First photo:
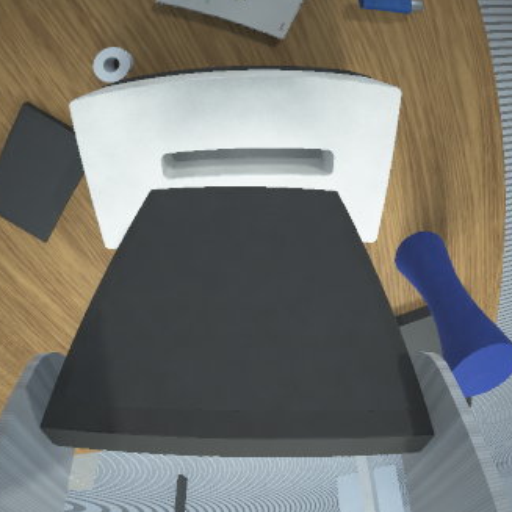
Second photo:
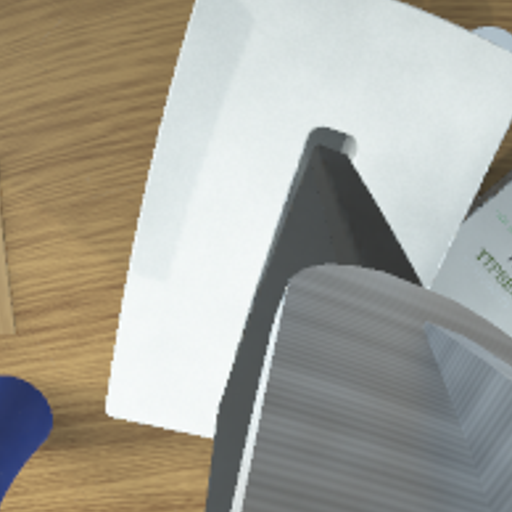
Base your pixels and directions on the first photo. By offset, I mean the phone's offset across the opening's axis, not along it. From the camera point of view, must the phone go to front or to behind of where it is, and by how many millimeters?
To front, 4.3 mm

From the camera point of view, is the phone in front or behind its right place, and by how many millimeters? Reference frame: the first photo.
Behind, 4.3 mm

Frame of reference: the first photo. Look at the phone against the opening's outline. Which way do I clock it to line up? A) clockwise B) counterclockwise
B

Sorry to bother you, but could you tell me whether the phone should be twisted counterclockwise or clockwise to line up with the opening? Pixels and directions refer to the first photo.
Counterclockwise

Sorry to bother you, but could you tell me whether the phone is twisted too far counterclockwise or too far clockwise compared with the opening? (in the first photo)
Clockwise

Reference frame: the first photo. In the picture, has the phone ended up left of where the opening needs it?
Yes

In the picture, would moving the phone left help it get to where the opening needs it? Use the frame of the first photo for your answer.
No
